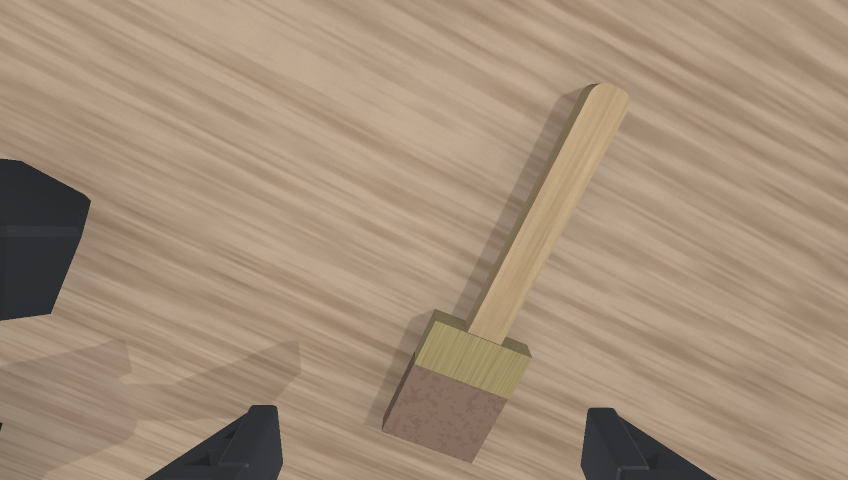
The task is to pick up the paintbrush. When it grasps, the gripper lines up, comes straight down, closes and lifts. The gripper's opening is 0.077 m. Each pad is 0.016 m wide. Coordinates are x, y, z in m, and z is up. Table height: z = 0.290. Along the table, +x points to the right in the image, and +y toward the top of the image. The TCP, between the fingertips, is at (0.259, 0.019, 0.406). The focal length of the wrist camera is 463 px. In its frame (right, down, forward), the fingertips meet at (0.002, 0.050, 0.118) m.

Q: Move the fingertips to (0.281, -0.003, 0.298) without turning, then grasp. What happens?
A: It's held firmly, and lifts cleanly.
